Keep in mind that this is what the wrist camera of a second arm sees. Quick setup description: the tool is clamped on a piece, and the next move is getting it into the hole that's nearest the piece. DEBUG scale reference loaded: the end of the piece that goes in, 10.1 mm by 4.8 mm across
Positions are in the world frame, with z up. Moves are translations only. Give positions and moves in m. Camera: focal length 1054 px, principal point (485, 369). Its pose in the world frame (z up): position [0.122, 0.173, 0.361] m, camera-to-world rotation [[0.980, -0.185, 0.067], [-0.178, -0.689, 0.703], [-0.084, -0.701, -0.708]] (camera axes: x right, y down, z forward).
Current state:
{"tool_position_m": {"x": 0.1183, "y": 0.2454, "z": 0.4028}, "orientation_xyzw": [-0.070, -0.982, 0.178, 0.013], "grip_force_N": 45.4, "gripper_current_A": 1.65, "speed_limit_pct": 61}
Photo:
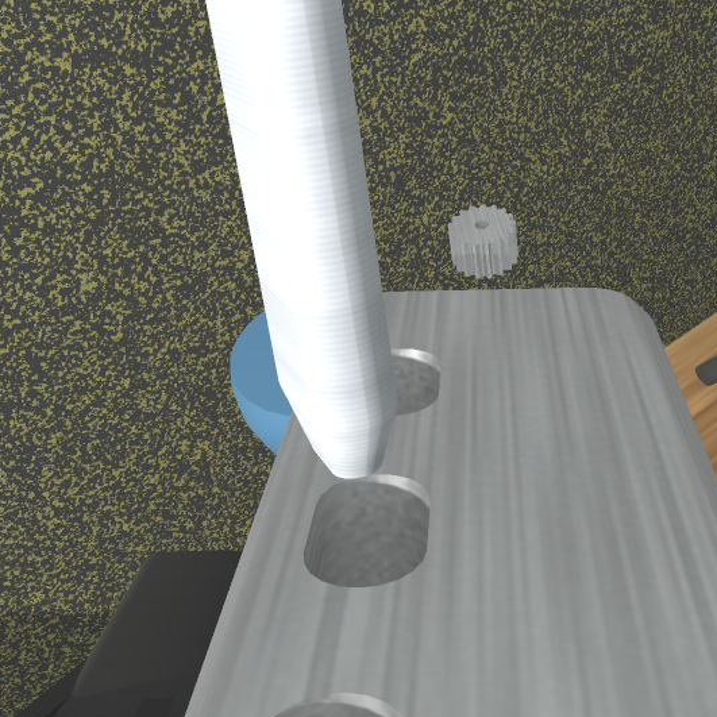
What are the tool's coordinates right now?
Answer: {"x": 0.1183, "y": 0.2454, "z": 0.4028}

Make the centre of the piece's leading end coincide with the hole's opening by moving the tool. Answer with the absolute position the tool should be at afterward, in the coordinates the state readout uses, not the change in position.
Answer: {"x": 0.1183, "y": 0.2465, "z": 0.3944}
